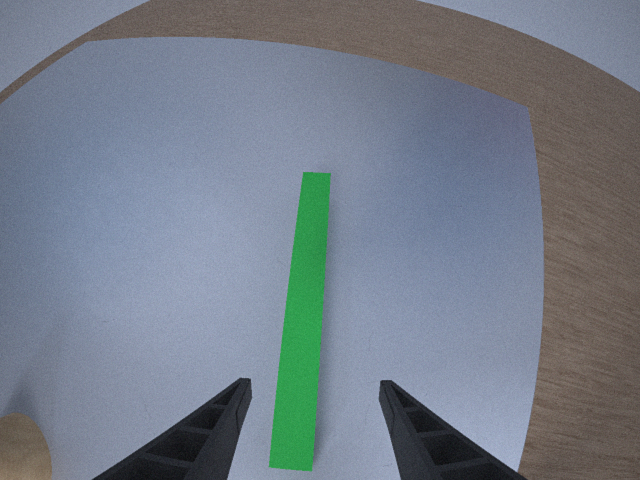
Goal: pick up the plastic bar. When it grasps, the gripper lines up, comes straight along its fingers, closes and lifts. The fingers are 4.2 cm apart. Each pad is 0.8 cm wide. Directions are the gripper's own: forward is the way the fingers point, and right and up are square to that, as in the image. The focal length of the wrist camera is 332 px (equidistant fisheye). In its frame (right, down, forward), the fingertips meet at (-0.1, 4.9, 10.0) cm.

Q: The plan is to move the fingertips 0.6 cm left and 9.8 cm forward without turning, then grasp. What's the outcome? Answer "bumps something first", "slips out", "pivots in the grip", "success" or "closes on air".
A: closes on air

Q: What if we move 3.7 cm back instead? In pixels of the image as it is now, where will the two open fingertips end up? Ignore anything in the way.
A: (224, 462) and (404, 464)

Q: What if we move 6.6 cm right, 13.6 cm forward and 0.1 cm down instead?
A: (378, 294) and (433, 293)
